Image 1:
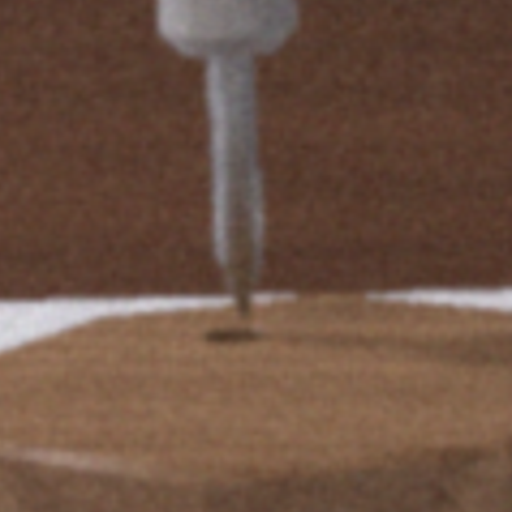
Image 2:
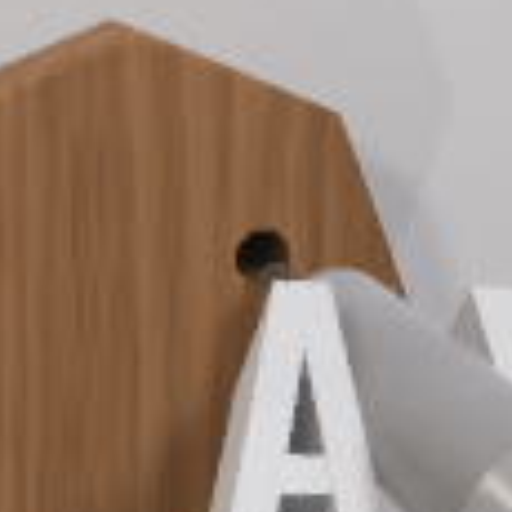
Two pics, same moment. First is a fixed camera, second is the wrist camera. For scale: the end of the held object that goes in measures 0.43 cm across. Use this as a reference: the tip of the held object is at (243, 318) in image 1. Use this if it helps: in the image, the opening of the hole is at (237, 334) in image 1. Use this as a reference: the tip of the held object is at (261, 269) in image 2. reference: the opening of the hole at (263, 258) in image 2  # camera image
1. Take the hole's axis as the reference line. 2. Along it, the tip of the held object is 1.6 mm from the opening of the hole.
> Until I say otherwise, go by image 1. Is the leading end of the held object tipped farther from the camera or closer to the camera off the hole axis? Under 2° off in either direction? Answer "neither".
neither

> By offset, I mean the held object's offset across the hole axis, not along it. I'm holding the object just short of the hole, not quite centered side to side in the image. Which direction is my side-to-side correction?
Leftward.

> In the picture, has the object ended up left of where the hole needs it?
No

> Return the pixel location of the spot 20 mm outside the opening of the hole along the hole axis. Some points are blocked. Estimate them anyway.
(226, 124)

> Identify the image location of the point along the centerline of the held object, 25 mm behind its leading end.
(229, 53)

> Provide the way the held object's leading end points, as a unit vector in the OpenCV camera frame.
[0.05, 0.98, 0.17]

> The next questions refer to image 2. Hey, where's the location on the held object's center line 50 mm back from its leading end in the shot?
(422, 413)

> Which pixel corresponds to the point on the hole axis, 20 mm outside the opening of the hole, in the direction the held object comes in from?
(315, 303)

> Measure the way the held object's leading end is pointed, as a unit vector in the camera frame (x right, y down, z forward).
[-0.01, -0.25, 0.97]

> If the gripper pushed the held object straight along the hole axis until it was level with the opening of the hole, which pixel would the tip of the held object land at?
(258, 266)

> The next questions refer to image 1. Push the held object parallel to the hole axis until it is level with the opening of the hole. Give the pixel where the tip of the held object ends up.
(244, 335)

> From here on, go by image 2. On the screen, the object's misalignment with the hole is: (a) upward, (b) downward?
(b) downward

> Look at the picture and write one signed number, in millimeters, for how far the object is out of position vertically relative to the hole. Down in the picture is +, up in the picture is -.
+1 mm
